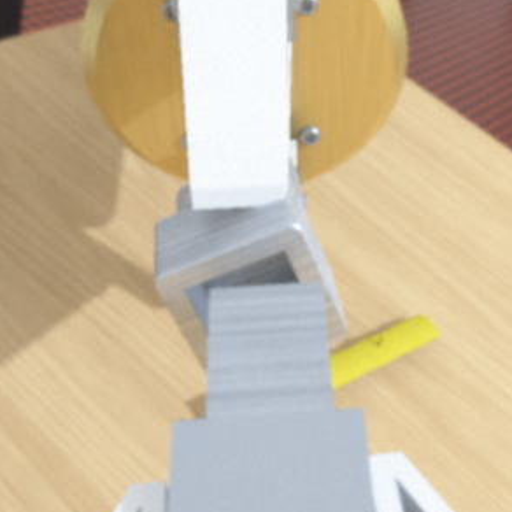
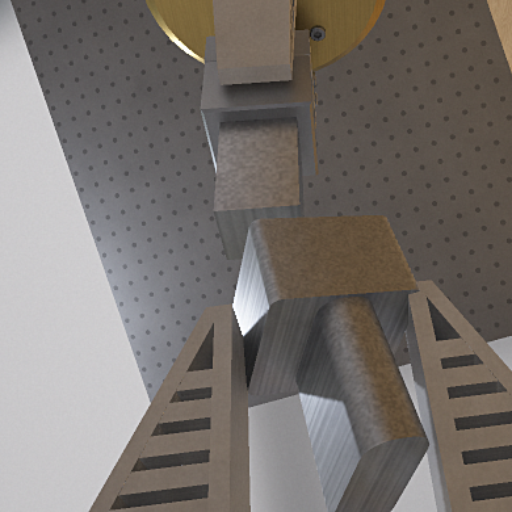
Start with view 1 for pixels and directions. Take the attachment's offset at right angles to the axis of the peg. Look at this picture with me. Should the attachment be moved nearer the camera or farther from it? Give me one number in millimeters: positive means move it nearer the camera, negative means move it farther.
+9.1 mm
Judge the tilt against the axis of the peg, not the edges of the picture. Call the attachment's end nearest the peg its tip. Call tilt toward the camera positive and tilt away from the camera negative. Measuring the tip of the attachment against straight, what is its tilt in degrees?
+13°
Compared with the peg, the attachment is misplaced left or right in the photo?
Left
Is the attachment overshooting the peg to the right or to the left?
left
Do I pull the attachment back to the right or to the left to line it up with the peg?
right
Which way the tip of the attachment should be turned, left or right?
It should be turned to the left.
